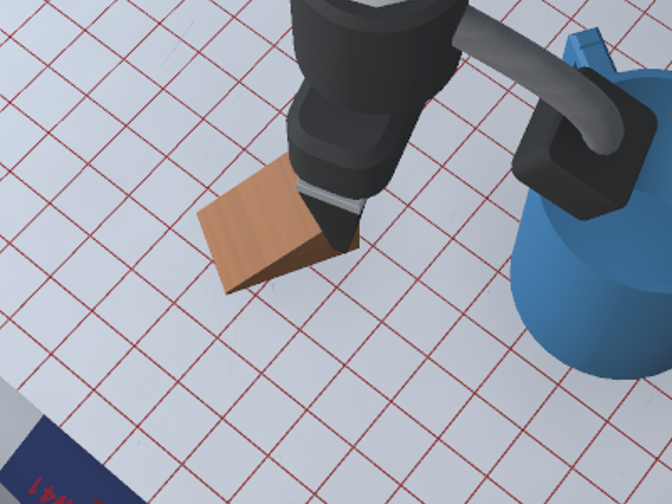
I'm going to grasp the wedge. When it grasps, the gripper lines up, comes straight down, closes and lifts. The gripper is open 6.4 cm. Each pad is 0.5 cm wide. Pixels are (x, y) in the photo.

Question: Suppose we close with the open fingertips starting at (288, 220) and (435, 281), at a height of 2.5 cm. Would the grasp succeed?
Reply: No.
